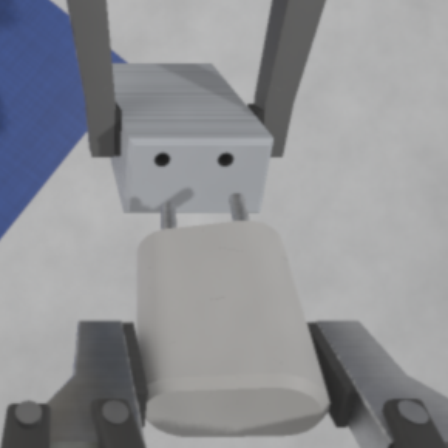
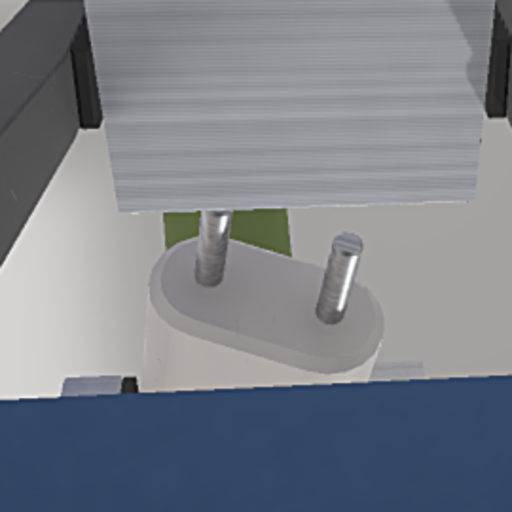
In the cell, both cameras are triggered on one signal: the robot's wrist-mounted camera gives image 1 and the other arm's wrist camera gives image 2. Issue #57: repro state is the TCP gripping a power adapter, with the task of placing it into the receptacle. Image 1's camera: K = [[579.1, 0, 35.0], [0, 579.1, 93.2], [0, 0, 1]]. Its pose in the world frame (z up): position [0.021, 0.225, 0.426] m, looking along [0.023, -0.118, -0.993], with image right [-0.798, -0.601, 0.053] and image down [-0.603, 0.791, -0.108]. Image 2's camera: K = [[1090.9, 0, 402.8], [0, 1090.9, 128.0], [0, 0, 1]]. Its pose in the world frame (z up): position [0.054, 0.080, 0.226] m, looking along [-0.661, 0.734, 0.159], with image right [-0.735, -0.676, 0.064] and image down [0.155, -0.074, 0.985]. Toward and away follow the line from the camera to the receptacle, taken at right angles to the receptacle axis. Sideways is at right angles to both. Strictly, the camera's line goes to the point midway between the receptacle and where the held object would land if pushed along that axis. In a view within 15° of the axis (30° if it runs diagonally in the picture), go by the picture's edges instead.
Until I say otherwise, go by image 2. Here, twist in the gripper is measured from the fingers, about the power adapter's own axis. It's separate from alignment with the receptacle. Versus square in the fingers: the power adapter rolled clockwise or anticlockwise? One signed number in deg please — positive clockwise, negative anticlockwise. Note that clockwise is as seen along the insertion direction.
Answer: -17
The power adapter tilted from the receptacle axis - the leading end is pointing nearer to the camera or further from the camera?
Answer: Nearer
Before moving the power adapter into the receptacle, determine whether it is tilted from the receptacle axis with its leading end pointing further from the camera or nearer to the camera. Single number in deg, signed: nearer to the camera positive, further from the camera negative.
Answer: 9
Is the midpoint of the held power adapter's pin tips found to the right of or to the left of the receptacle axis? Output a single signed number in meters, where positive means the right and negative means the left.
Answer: 0.000
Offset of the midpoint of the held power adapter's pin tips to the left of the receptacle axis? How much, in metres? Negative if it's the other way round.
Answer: 0.000
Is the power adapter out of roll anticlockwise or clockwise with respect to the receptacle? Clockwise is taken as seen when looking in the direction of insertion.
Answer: Anticlockwise
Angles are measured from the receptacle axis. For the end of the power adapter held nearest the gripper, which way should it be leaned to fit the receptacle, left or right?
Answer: right
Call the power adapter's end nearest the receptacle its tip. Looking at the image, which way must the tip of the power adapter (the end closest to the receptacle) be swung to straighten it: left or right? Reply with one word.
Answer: left
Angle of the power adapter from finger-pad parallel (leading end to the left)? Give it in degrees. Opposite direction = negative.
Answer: -9
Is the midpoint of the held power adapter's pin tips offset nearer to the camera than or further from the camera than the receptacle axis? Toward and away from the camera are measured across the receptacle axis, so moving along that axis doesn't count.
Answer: Further
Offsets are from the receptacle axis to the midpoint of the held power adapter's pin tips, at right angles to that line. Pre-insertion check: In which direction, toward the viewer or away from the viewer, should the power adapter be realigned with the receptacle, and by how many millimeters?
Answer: Toward the viewer, 6 mm
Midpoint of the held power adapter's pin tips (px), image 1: (201, 201)
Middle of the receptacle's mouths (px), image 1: (193, 159)
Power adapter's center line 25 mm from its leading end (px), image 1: (210, 269)
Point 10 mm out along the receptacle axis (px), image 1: (202, 177)
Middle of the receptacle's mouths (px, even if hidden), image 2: (284, 182)
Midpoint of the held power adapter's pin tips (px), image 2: (283, 222)
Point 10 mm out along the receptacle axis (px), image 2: (286, 239)
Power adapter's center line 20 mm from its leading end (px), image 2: (267, 305)
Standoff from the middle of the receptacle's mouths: 0.013 m
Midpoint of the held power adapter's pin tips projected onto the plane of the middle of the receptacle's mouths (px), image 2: (280, 150)
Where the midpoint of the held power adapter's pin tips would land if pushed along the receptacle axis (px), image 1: (190, 178)
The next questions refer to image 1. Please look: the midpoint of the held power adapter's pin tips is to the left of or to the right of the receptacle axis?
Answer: Left
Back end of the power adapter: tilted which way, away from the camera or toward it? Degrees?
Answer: Away from the camera, 3°
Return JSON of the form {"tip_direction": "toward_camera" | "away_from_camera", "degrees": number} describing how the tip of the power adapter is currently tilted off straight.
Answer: {"tip_direction": "toward_camera", "degrees": 3}
